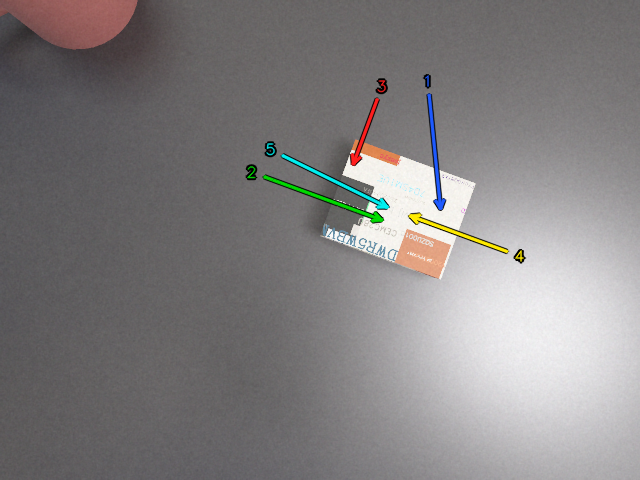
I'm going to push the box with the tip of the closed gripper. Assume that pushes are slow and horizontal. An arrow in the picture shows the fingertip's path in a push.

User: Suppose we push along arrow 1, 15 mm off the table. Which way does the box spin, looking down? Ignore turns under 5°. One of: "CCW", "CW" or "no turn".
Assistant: CW

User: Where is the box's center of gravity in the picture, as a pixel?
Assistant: (395, 210)
